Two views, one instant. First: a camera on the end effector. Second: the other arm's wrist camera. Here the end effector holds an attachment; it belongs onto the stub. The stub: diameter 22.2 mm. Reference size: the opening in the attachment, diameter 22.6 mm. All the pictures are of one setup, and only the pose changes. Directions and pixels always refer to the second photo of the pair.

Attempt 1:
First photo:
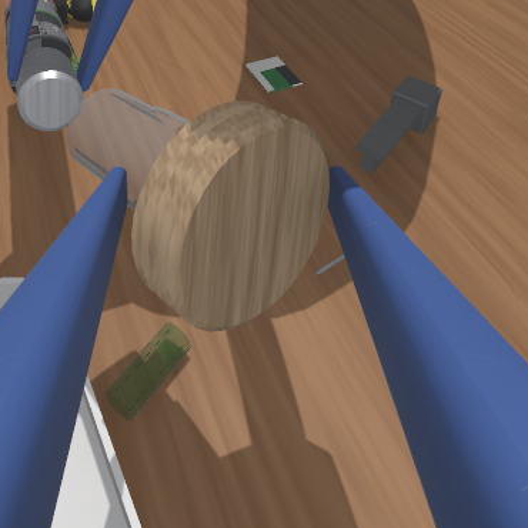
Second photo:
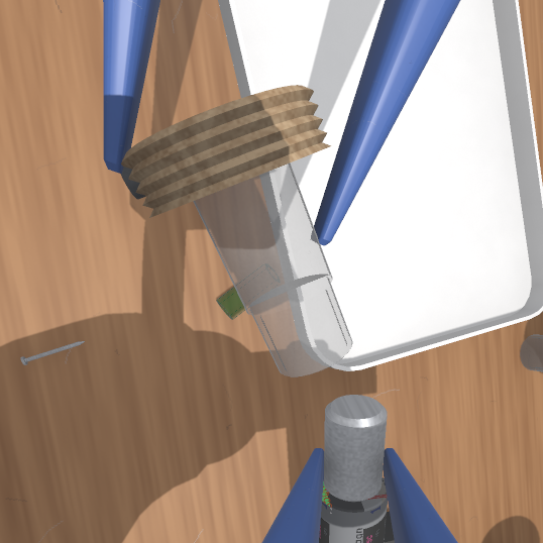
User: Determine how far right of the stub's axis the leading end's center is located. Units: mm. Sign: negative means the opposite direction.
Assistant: -14.5
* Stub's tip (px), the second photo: (356, 406)

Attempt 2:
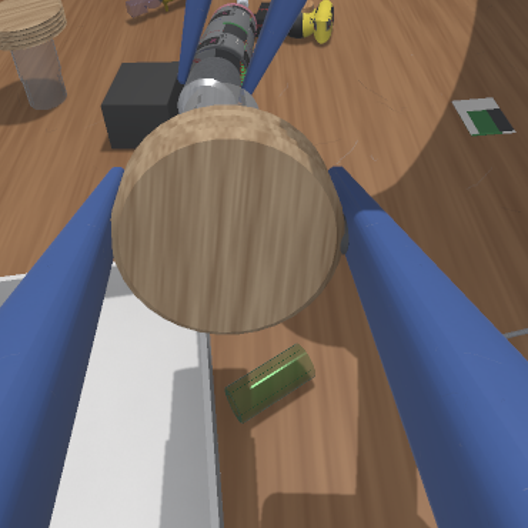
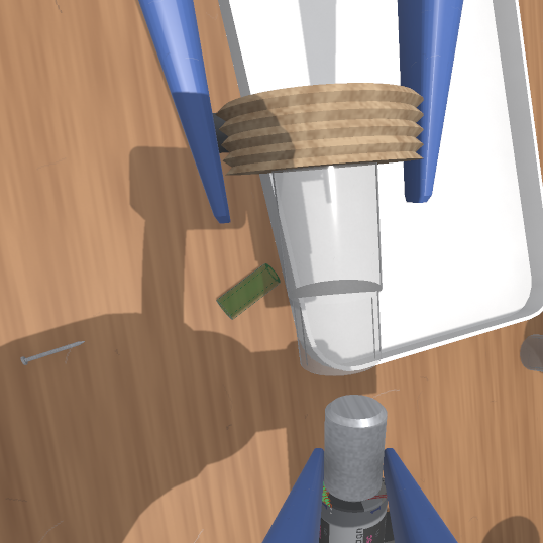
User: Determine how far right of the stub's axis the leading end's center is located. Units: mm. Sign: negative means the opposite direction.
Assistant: -5.9
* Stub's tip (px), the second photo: (356, 406)

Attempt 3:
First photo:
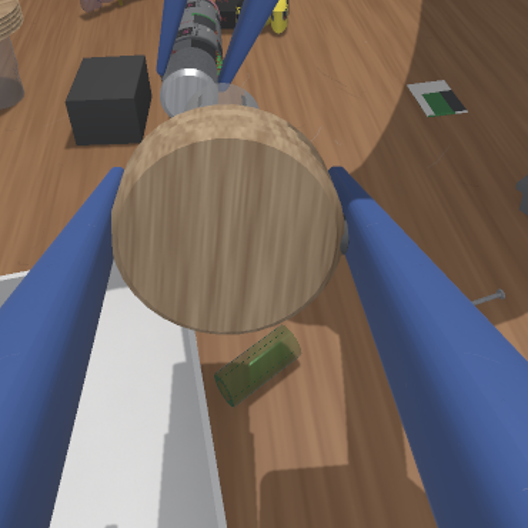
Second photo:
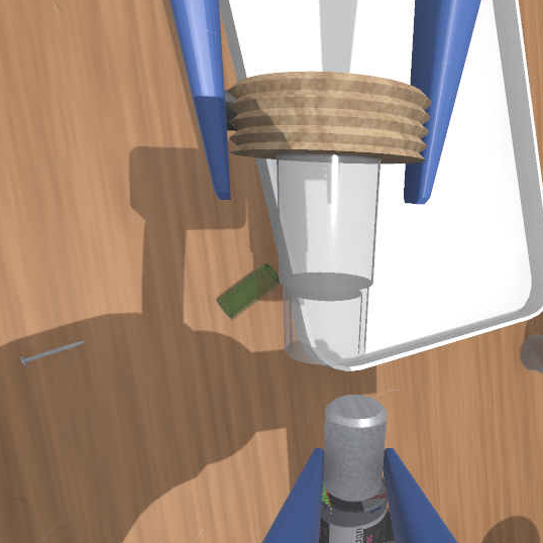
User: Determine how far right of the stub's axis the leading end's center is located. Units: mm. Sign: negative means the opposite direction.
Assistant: -11.2
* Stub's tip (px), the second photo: (356, 406)

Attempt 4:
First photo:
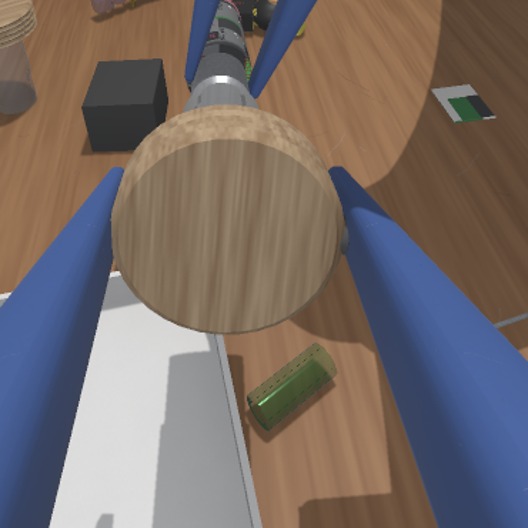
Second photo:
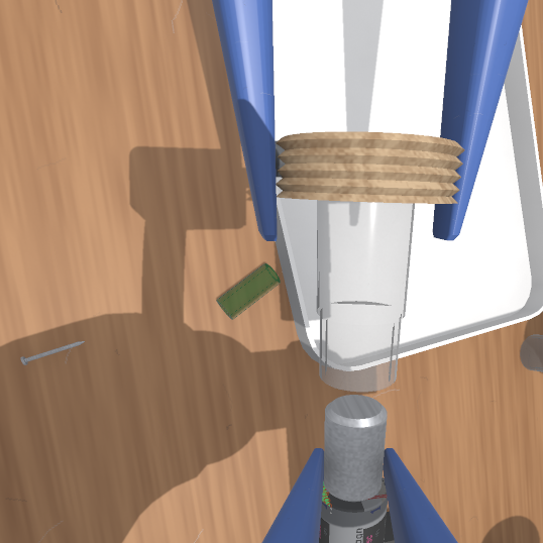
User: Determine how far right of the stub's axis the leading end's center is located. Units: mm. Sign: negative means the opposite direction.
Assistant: 0.0
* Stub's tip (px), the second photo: (356, 406)
